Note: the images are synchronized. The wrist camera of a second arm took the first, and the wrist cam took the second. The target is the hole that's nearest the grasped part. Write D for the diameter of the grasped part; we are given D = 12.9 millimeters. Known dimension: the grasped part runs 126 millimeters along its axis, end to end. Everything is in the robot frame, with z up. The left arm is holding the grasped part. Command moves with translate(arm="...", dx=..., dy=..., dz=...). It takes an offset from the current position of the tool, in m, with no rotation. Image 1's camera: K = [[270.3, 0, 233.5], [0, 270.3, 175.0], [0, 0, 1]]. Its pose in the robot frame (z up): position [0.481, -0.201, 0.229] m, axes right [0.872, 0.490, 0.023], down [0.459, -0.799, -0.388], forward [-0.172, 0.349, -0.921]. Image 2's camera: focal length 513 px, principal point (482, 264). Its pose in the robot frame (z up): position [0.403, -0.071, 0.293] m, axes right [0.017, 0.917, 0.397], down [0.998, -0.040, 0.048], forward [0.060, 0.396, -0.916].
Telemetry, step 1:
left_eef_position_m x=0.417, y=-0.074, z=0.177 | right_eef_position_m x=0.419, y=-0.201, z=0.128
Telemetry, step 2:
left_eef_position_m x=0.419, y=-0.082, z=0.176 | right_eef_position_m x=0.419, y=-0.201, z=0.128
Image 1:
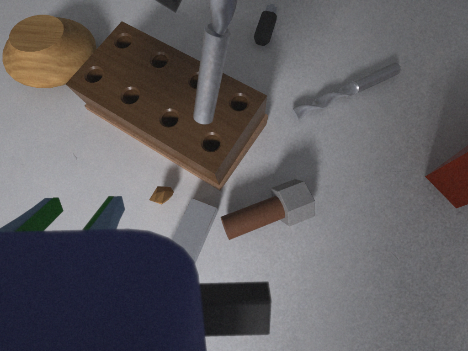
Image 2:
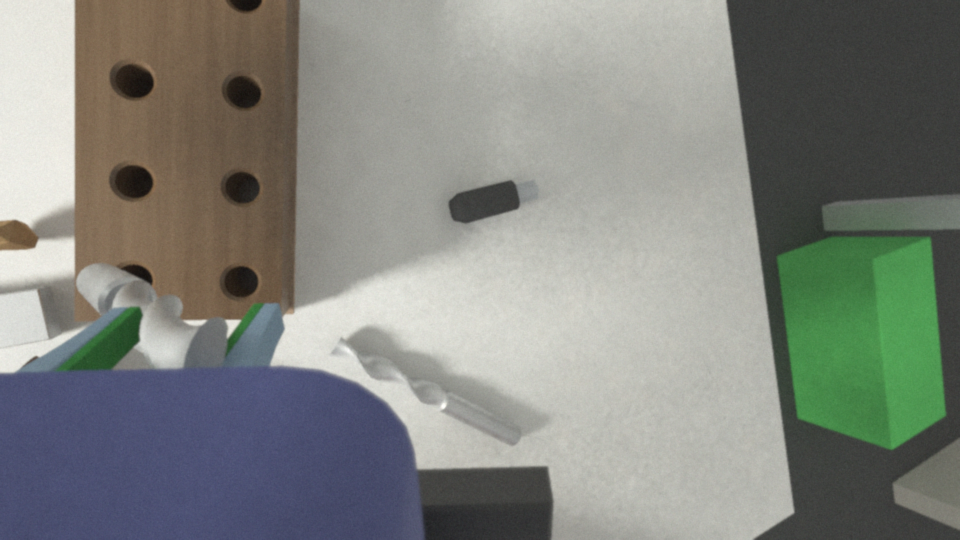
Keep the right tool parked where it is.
translate(arm="right", dx=0.000, dy=0.000, dz=0.000)

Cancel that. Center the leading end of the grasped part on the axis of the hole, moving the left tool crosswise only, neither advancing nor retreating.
translate(arm="left", dx=0.002, dy=-0.001, dz=0.000)
